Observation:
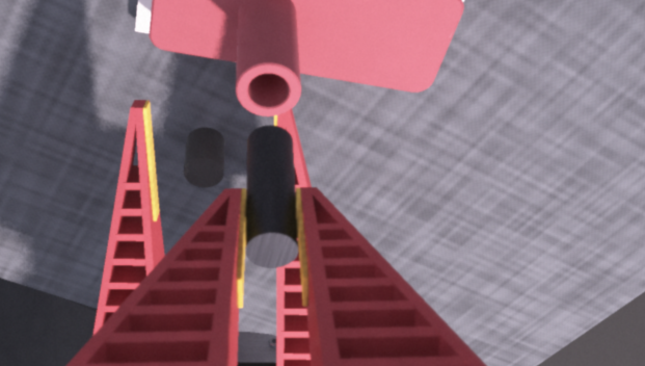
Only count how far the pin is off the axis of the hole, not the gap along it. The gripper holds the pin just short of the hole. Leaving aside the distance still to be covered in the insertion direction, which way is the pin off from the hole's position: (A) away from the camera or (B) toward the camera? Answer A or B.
B
